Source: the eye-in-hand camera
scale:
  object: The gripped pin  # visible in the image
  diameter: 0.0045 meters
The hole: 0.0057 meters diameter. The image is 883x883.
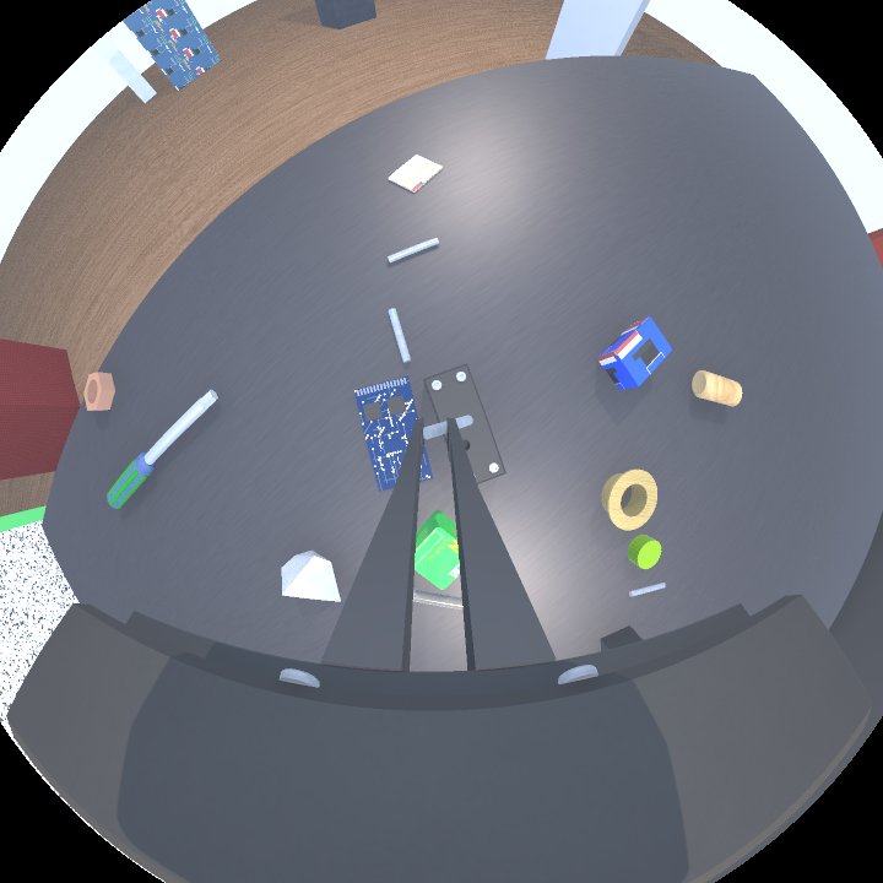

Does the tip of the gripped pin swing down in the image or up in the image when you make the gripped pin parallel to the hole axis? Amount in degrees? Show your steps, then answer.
Tip at (468,420)
30 mm back along its center line: (431,431)
If it were straight, that would be at (477,419)
The difference has a component of 12.3 px down in the image
At about 2.79 px/mm, that's 12.3 / 2.79 = 4.4 mm
Its rear end leans asin(4.4 / 30) = 8° that way, so its tip points up in the image
=> Down, 8°

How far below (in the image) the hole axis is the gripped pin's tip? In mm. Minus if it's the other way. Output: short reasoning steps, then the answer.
Tip at (468,420), hole at (464,445)
Gap along the axis ≈ 18.6 mm
Pushed straight in, it lands at (464,420)
Its miss has a component of 25.1 px up in the image
Scale that way ≈ 2.0 px/mm
Offset = 25.1 / 2.0 = 12.6 mm
=> -12.6
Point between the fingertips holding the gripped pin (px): (435,428)
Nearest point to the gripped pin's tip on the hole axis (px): (468,448)
